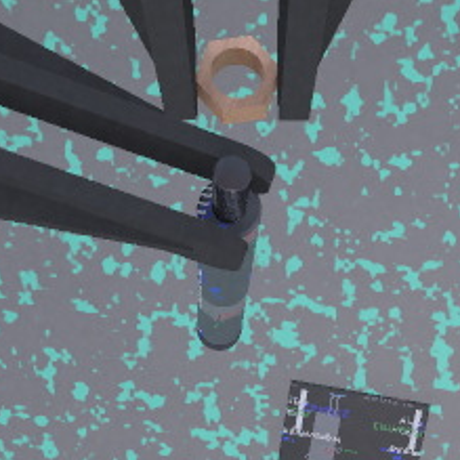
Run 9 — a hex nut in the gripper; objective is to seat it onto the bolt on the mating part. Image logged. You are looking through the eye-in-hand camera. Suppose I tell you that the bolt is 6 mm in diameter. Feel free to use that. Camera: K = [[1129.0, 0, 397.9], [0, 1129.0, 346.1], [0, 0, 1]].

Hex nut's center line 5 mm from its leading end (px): (237, 73)
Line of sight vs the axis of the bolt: 20°
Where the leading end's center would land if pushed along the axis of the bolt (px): (232, 151)
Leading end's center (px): (237, 88)

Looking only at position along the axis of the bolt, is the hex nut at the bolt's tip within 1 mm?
No
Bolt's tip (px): (232, 173)
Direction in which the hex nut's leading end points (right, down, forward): [-0.13, 0.19, 0.97]
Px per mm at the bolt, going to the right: 6.6
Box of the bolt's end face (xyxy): [213, 155, 251, 191]

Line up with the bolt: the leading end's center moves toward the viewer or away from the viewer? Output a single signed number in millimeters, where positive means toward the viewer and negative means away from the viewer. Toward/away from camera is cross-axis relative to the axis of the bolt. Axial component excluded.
3.6

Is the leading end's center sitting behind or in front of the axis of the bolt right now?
Behind
